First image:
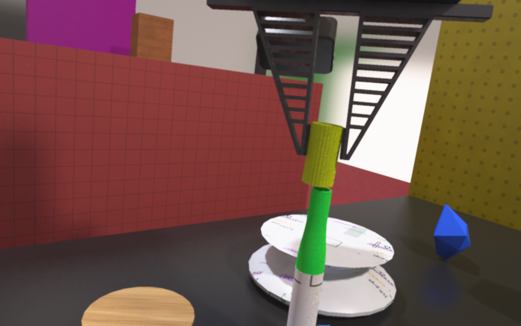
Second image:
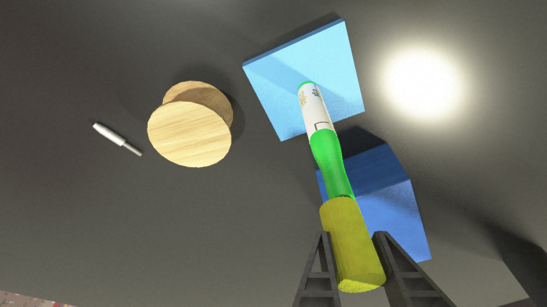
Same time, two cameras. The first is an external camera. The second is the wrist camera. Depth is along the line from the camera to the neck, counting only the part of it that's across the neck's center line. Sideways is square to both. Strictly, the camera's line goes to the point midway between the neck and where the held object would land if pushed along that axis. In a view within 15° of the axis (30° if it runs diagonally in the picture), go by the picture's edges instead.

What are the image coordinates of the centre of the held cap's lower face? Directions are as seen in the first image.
x=317, y=182
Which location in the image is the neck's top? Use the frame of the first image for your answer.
x=321, y=189
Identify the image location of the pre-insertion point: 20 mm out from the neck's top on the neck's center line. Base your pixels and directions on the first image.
x=327, y=151
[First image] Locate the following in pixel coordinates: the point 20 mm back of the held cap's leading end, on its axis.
x=324, y=145
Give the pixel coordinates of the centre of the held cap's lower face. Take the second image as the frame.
x=338, y=208
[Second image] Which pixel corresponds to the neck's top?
x=342, y=202
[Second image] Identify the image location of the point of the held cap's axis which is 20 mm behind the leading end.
x=352, y=253
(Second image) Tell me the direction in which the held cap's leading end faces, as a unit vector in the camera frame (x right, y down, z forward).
[-0.06, -0.67, 0.74]
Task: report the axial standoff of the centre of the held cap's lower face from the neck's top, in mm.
3.1 mm
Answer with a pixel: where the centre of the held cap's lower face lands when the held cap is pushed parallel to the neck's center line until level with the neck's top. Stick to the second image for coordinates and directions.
x=336, y=202
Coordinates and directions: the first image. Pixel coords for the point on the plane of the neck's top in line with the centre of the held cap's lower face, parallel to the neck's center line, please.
x=316, y=188
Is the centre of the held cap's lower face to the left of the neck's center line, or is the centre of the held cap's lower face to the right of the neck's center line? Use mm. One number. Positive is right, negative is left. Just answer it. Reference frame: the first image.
-2.7
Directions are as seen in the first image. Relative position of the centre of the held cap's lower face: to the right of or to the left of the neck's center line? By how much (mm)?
left, 2.7 mm
